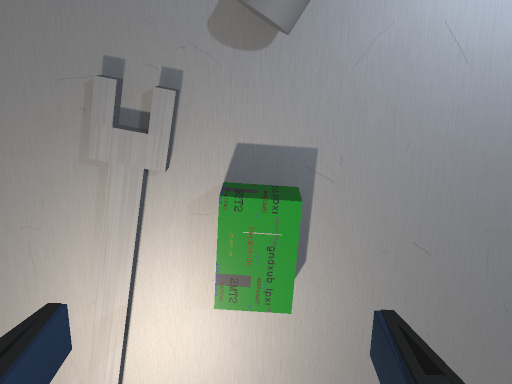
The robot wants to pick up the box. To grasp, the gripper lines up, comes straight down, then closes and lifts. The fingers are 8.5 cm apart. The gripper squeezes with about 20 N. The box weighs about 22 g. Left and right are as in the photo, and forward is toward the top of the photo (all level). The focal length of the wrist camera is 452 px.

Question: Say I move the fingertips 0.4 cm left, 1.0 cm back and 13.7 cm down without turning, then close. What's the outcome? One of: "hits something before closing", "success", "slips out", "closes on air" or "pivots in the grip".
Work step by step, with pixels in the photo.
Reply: Open fingertips: (161, 207) and (308, 210)
Their height above the table: 1.3 cm
Way in: clear.
The fingers overlap it by 1.6 cm from their tips.
Width at the pads: 4.6 cm
Once gripped, the pads press on it head-on.
Weight: about 22 g
Center of mass: (256, 246), 2.3 cm horizontally from the middle of where it's gripped
The pads can hold that.
Answer: success

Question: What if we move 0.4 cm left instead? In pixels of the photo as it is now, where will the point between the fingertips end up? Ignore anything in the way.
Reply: (205, 329)
